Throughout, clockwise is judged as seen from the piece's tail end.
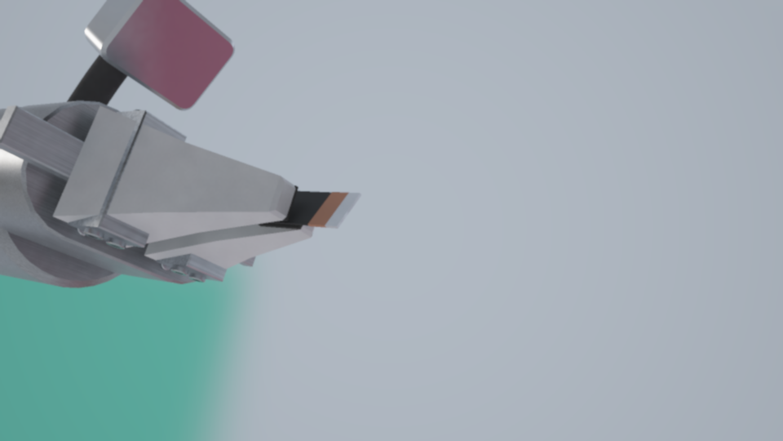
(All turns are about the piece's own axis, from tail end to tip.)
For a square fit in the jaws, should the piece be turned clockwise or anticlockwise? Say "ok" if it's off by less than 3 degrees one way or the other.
Clockwise
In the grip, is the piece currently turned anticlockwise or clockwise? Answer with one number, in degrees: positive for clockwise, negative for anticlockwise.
-25
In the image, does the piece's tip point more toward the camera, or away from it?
Toward
